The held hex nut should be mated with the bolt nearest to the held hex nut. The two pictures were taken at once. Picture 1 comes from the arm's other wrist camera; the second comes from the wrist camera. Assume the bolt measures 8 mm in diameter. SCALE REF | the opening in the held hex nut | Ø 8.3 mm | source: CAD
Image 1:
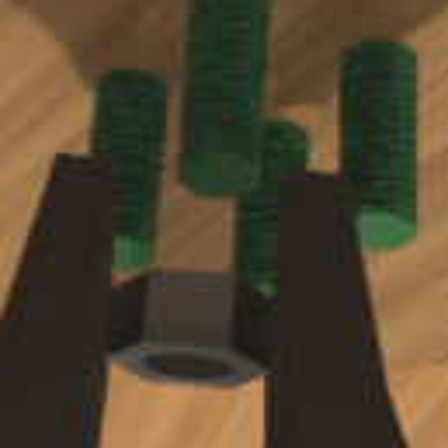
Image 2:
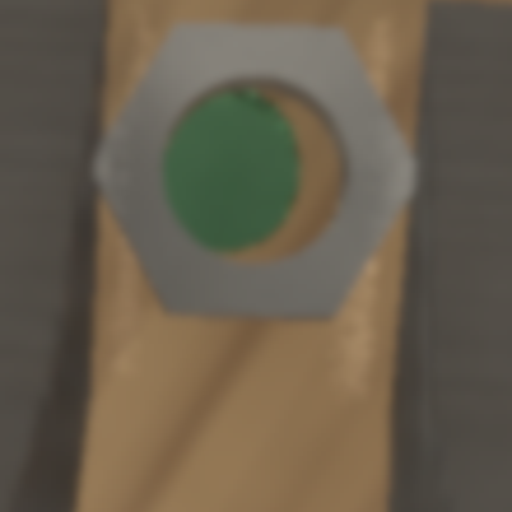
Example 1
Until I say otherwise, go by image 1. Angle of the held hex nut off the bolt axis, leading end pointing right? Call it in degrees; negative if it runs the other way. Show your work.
Leading end at (194,292)
10 mm back along its center line: (184,402)
If it were straight, that would be at (187,398)
The difference has a component of 2.9 px left
At about 11.56 px/mm, that's 2.9 / 11.56 = 0.3 mm
Its rear end leans asin(0.3 / 10) = 2° that way, so its leading end points right
Answer: 2
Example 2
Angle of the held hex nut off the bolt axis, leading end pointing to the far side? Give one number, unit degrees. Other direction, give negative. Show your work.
Leading end at (194,292)
10 mm back along its center line: (184,402)
If it were straight, that would be at (187,398)
The difference has a component of 5.2 px to the far side
At about 4.28 px/mm, that's 5.2 / 4.28 = 1.2 mm
Its rear end leans asin(1.2 / 10) = 7° that way, so its leading end points to the near side
Answer: -7
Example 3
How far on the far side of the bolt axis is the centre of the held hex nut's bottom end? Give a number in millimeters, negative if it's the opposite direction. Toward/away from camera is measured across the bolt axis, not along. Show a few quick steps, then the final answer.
Leading end at (194,292), bolt at (218,180)
Gap along the axis ≈ 11.1 mm
Pushed straight on, it lands at (202,182)
Its miss has a component of 2.6 px to the far side
Scale that way ≈ 5.12 px/mm
Offset = 2.6 / 5.12 = 0.5 mm
Answer: 0.5
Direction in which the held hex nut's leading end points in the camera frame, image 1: [0.10, -0.91, 0.41]
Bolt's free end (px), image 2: (221,175)
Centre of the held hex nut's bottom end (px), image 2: (251,179)
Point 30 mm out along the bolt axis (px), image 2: (212,215)
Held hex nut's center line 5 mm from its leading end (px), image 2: (254,171)
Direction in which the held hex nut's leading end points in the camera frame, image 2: [-0.01, 0.17, 0.99]
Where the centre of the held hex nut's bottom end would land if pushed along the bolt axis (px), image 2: (252,166)
